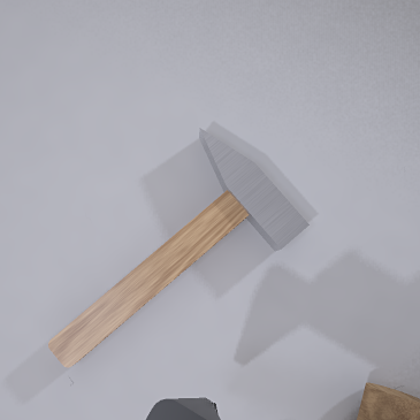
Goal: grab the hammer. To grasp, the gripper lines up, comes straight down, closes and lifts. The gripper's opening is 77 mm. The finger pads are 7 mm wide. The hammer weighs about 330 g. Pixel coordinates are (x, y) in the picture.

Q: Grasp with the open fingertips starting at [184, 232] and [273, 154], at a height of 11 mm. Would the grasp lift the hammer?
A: No.
